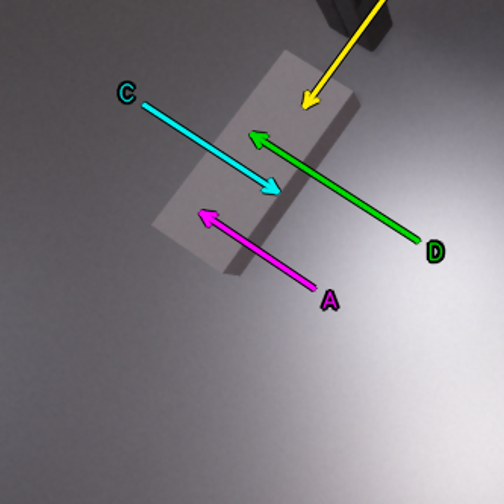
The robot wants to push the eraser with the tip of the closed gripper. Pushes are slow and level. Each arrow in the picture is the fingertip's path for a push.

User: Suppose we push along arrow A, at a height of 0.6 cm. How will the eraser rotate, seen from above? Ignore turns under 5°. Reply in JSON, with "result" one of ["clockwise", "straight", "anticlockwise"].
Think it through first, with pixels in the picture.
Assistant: The push goes from (313, 288) to (202, 213).
In the picture, it goes mostly left.
The center of mass is at (262, 161).
The push's line passes below the center of mass.
Pushing left, below the center of mass, turns it clockwise.
Answer: {"result": "clockwise"}
